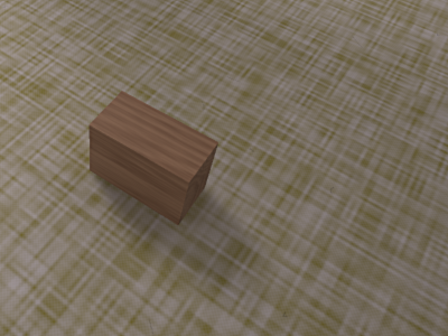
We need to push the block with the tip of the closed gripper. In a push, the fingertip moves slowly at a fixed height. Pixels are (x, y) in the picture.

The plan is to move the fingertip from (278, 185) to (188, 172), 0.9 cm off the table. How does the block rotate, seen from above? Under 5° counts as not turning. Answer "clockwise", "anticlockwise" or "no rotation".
no rotation

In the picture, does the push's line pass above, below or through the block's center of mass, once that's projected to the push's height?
Through it

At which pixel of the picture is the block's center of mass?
(149, 157)

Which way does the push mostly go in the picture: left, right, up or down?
left
